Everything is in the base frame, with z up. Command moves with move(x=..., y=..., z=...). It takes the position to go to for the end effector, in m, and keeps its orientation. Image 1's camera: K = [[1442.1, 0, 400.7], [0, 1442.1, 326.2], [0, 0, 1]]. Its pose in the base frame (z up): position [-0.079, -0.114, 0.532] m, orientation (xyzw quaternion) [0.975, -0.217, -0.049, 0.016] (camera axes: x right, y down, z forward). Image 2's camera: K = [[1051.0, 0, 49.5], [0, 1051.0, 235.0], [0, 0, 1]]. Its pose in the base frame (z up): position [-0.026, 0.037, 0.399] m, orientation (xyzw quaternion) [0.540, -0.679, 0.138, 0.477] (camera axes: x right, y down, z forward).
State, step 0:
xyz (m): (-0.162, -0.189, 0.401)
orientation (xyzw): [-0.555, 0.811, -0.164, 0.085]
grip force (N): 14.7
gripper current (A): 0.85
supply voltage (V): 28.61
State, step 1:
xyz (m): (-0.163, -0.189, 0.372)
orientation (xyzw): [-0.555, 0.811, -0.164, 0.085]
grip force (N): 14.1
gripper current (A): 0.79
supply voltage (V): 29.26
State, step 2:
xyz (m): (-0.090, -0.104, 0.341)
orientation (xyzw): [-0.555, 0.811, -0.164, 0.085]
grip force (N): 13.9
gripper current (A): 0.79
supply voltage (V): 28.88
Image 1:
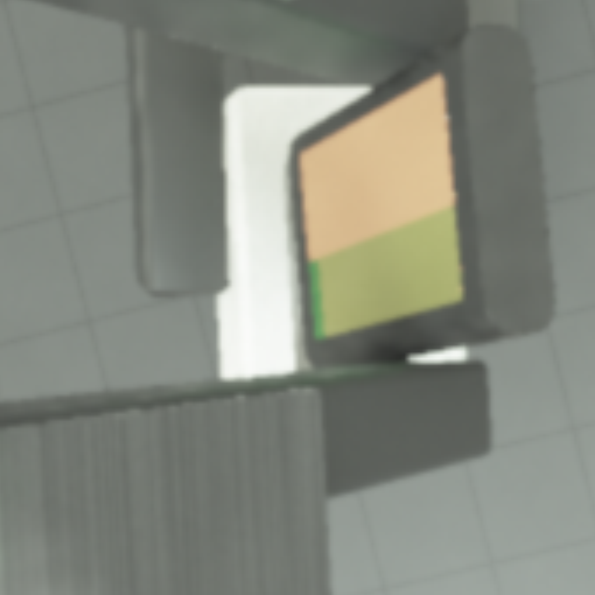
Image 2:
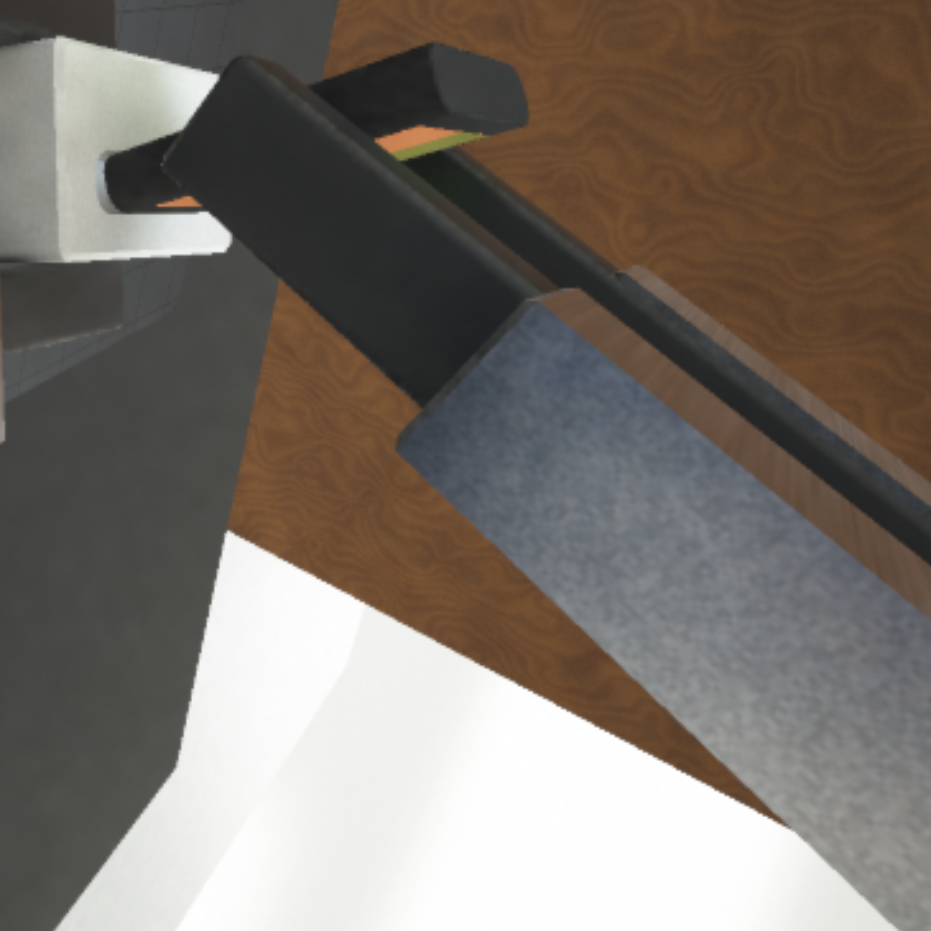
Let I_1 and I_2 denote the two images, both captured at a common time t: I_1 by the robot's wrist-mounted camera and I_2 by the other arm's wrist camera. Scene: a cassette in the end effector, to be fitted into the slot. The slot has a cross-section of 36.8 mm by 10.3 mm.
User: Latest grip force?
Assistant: 13.9 N
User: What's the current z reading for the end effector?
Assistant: 0.341
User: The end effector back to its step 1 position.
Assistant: move(x=-0.163, y=-0.189, z=0.372)
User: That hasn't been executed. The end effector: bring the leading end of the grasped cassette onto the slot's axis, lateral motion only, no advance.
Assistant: move(x=-0.090, y=-0.106, z=0.341)
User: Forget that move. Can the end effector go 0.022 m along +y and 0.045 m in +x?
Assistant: move(x=-0.045, y=-0.082, z=0.341)
